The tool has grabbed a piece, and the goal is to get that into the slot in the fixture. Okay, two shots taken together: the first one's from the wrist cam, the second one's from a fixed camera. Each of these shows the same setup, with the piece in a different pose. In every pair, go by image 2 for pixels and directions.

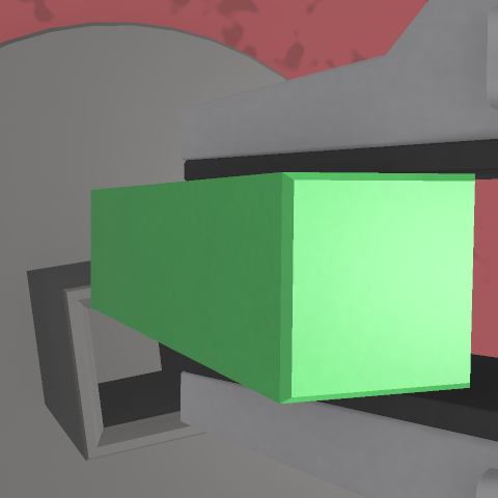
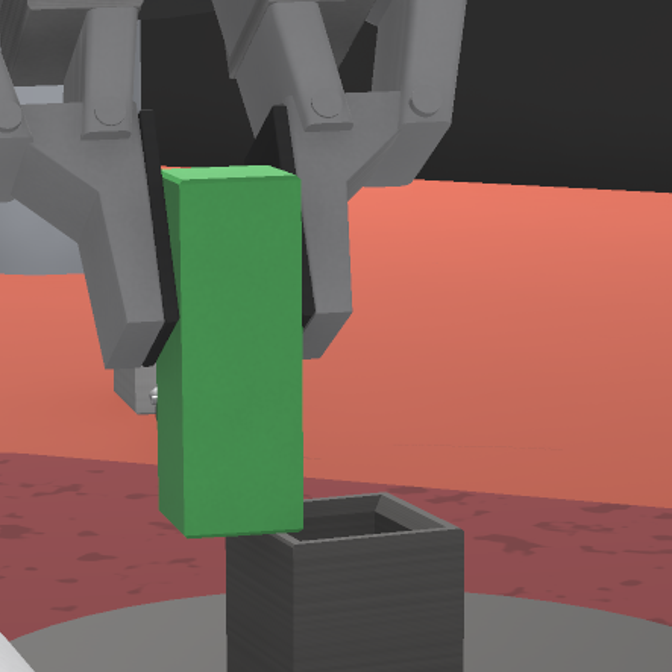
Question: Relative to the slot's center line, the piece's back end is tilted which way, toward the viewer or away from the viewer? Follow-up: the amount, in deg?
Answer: 0°
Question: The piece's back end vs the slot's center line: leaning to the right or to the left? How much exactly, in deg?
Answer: 0°
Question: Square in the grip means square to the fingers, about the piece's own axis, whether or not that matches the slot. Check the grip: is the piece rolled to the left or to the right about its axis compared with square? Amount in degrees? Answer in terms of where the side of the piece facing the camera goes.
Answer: 0°
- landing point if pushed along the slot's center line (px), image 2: (229, 527)
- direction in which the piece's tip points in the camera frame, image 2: [0.02, 0.99, 0.17]

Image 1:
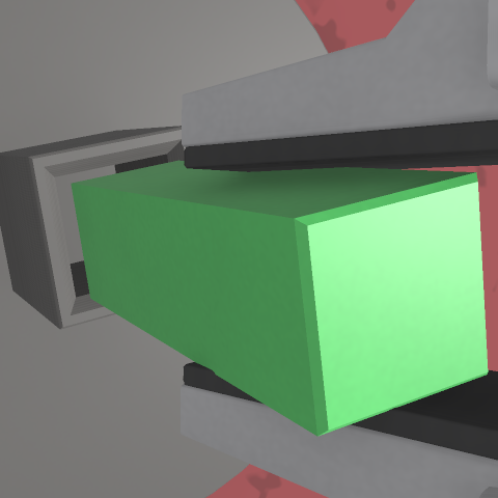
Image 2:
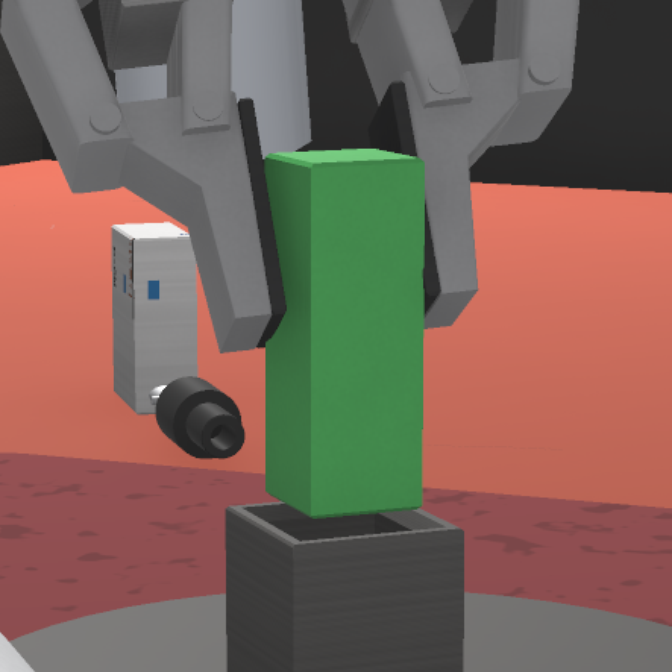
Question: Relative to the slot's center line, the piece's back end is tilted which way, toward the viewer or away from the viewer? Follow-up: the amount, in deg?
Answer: 0°
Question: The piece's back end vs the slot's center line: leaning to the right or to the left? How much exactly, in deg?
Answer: 0°
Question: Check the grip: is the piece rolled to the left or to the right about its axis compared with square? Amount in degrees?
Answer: right, 12°
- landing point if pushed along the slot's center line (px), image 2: (342, 517)
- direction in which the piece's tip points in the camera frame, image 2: [0.02, 0.98, 0.17]

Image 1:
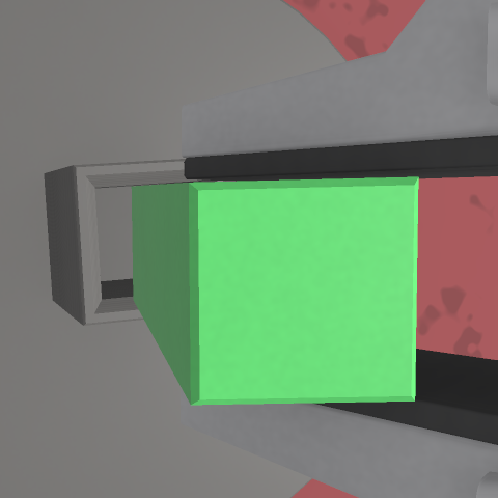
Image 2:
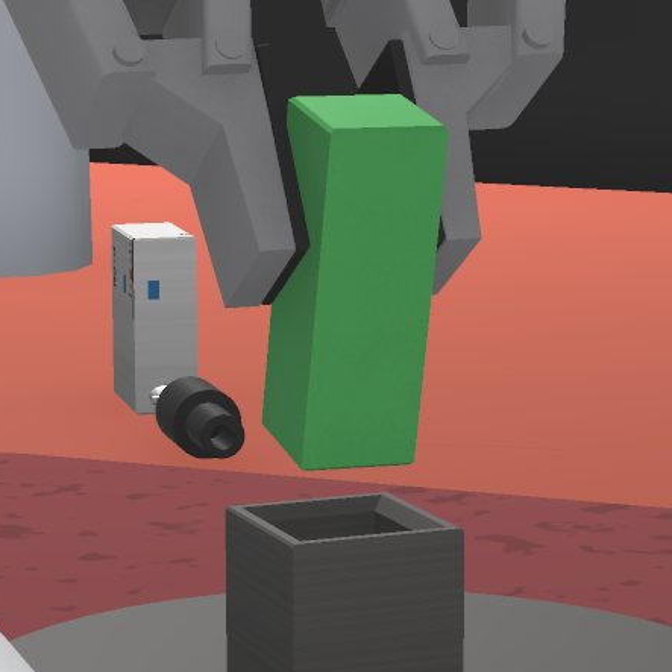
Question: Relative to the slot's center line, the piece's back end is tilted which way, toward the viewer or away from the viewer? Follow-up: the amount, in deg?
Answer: toward, 11°
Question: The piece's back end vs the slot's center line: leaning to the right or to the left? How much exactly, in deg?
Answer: right, 5°
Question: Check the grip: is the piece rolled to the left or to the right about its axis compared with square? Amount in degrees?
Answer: right, 1°
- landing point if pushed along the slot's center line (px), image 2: (336, 514)
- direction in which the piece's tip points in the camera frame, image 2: [-0.05, 0.93, 0.36]

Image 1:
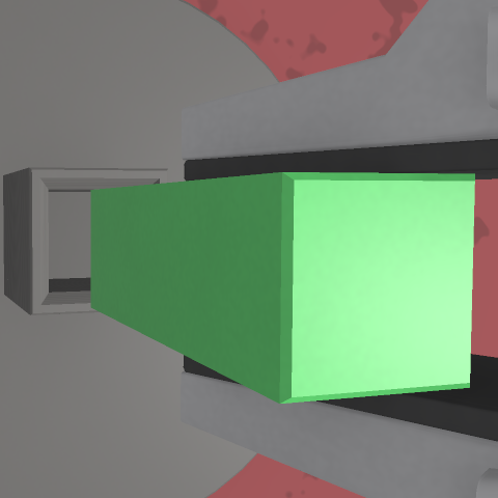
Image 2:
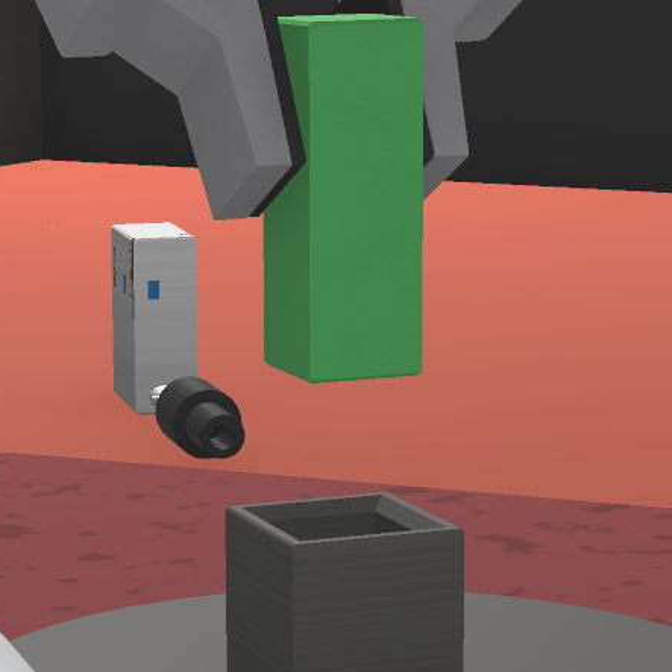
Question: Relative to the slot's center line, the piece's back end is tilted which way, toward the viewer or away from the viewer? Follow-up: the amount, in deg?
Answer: 0°
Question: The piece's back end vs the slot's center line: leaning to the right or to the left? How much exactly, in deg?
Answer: 0°
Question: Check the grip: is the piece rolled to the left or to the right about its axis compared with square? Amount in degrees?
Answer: 0°
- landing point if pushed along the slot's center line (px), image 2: (342, 517)
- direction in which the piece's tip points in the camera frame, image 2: [0.02, 0.98, 0.17]

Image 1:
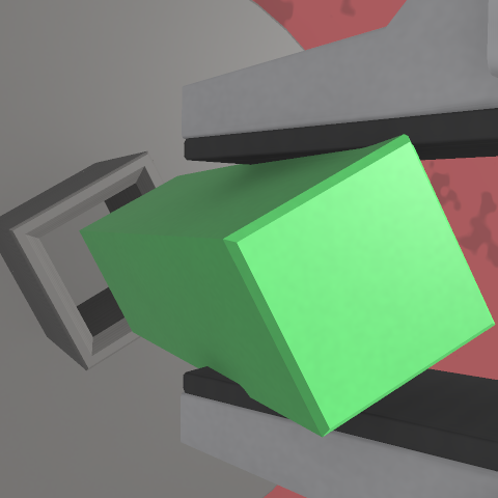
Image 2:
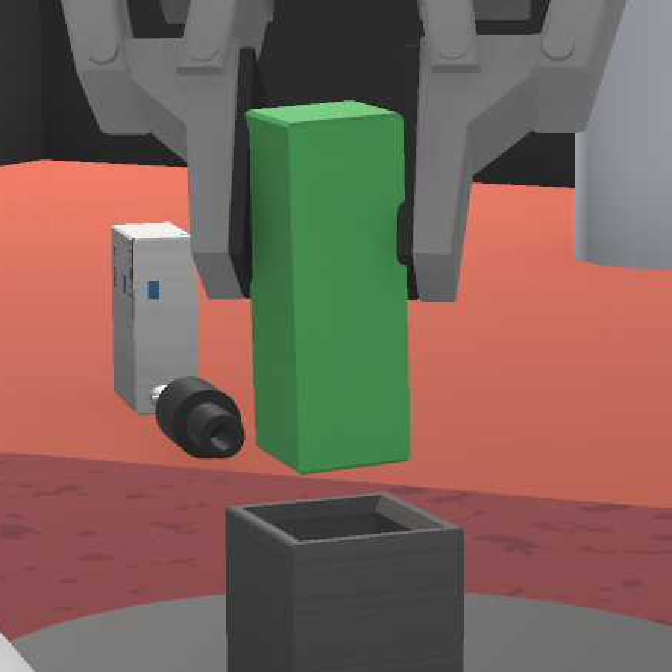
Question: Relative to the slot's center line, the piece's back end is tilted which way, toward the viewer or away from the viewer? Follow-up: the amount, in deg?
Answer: toward, 3°
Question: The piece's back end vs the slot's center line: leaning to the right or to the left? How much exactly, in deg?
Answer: left, 2°
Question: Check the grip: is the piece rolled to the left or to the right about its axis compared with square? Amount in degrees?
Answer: right, 28°
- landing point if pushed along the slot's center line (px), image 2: (332, 512)
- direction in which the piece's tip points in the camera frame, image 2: [0.05, 0.97, 0.22]
